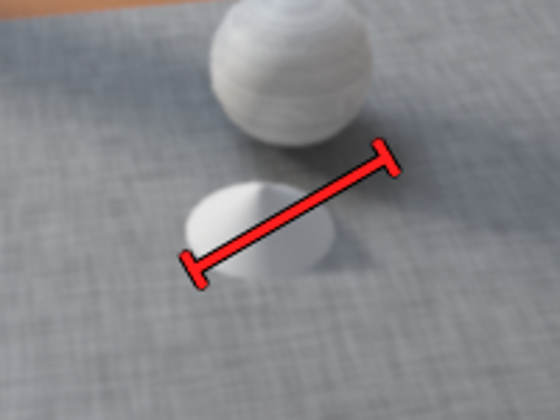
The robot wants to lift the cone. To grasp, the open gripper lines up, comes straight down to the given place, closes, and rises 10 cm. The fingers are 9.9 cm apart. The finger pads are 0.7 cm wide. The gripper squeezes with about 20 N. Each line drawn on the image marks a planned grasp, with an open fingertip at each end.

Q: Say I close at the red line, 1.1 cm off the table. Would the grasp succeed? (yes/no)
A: no
